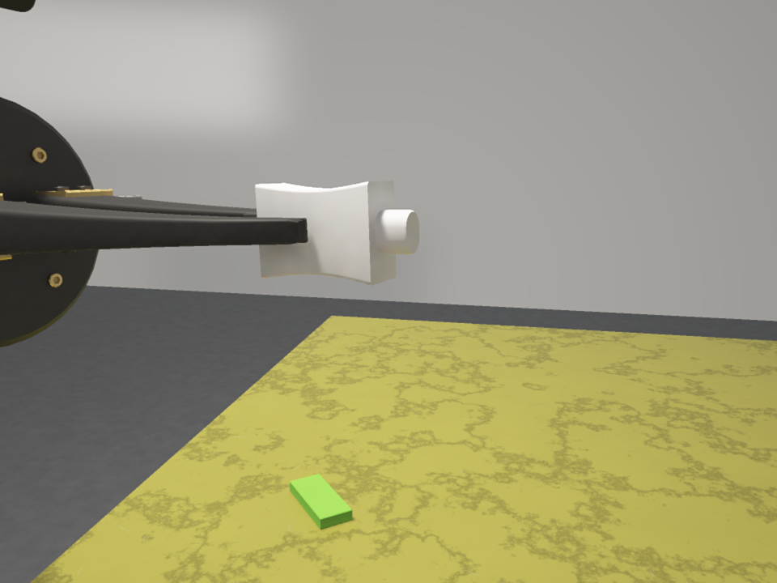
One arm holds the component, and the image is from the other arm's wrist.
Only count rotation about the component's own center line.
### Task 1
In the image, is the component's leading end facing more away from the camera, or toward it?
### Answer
toward
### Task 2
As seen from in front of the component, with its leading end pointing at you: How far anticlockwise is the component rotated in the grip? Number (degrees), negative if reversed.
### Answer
0
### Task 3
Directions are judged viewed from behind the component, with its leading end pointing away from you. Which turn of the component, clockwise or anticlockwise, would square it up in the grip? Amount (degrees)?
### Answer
0 degrees
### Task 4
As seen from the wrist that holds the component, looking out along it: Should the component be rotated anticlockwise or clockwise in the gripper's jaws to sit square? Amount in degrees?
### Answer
0 degrees
